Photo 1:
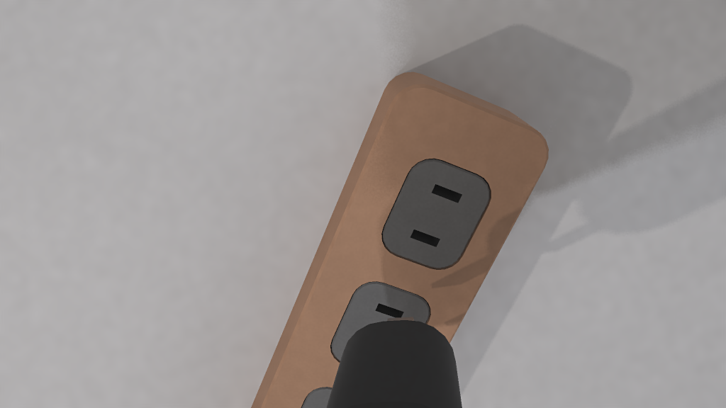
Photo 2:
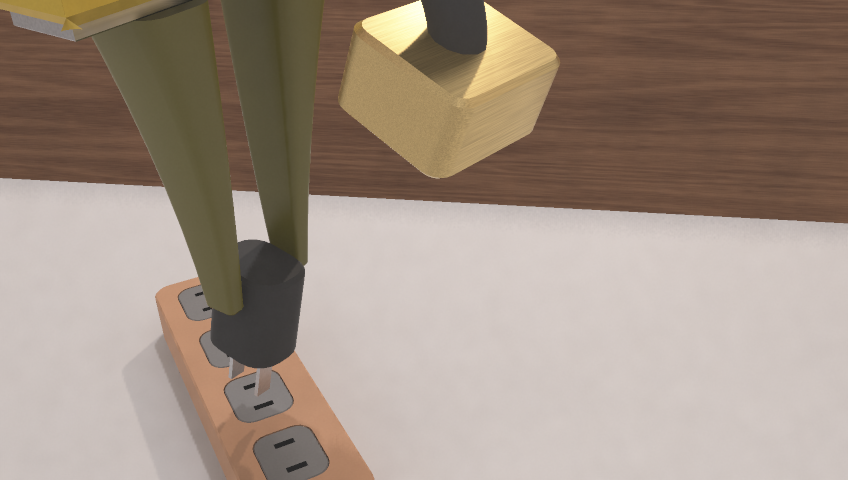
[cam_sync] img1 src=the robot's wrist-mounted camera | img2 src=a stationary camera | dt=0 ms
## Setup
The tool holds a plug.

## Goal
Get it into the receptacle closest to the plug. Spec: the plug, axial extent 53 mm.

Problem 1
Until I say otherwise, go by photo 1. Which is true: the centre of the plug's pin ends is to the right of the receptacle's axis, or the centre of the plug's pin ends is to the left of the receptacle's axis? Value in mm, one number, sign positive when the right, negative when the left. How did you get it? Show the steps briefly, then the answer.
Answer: Tip at x=402, y=344, receptacle at x=380, y=330
Gap along the axis ≈ 10.3 mm
Pushed straight in, it lands at x=399, y=321
Its miss has a component of 20.0 px to the right
Scale that way ≈ 3.78 px/mm
Offset = 20.0 / 3.78 = 5.3 mm
Answer: 5.3
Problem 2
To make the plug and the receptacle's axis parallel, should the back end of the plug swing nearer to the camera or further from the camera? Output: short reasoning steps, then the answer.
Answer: If it were straight, the plug would be seen about 35° from end-on
It's seen about 25° from end-on
Its back end leans 35 - 25 = 10° nearer to the camera, so its tip points further from the camera
Answer: Further
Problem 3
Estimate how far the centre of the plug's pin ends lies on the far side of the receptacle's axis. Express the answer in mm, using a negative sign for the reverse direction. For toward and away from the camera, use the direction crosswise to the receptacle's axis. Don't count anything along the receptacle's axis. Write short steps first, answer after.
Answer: Photo 1: tip at x=402, y=344, receptacle at x=380, y=330
Photo 2: tip at x=248, y=383, receptacle at x=258, y=395
Let g be the gap along the axis, d the offset away from photo 1's camera, and s the offset to the right in photo 1
s ≈ 5.3 mm
In photo 1 it looks 3.8 mm out along the axis: 0.55 g + 0.83 d - 0.03 s = 3.8
In photo 2 it looks 4.7 mm out along the axis: 0.77 g + 0.48 d - 0.42 s = 4.7
Solving: g = 10.3 mm, d = -2.0 mm
Answer: -2.0
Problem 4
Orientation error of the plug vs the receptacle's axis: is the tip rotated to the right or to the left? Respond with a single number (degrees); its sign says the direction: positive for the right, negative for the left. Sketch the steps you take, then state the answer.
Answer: Tip at x=402, y=344
20 mm back along its center line: x=400, y=384
If it were straight, that would be at x=411, y=398
The difference has a component of 9.8 px to the left
At about 4.7 px/mm, that's 9.8 / 4.7 = 2.1 mm
Its back end leans asin(2.1 / 20) = 6° that way, so its tip points to the right
Answer: 6
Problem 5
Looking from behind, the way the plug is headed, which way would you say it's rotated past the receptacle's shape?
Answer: Counterclockwise.
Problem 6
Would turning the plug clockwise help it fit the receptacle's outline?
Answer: Yes.
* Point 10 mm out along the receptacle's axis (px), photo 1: x=382, y=353
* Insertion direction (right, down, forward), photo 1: [-0.03, -0.35, 0.94]
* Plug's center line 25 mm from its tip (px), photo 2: x=254, y=329
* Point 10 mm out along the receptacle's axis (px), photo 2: x=254, y=374
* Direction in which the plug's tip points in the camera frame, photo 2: [-0.17, 0.83, 0.52]
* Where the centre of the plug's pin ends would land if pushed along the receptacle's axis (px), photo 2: x=252, y=405
